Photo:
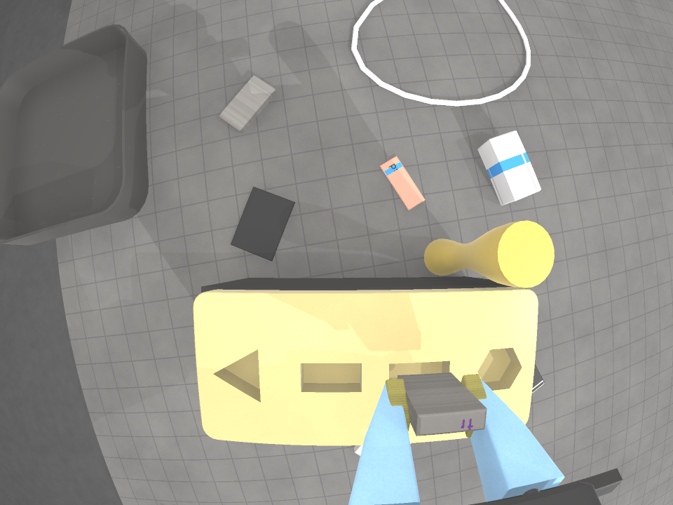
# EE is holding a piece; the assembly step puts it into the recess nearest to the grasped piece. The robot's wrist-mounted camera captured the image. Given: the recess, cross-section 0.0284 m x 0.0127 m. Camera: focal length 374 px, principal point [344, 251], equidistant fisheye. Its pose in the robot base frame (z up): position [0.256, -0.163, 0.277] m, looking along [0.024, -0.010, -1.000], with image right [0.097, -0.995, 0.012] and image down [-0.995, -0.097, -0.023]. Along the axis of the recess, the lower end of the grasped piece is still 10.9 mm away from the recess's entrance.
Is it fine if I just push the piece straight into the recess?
Yes. It's lined up and straight, so push it straight in.
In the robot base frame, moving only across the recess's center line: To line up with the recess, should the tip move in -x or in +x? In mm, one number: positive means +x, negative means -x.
-0.6
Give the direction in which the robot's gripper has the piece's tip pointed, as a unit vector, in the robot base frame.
[0.00, 0.00, -1.00]
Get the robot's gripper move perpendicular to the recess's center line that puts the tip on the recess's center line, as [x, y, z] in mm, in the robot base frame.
[-0.6, -0.7, 0.0]
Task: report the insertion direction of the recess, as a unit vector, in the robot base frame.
[0.00, 0.00, -1.00]
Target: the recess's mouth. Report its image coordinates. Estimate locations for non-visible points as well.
[419, 375]
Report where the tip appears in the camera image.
[423, 381]
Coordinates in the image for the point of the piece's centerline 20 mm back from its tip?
[434, 397]
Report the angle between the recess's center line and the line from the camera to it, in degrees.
21
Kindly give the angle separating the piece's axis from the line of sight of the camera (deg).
23
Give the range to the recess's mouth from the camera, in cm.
17.5 cm
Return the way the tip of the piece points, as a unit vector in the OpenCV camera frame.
[-0.01, 0.02, 1.00]
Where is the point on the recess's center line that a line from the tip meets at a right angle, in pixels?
[424, 383]
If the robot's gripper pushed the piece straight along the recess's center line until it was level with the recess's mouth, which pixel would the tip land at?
[418, 374]
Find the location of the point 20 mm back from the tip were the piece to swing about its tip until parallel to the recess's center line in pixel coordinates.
[434, 397]
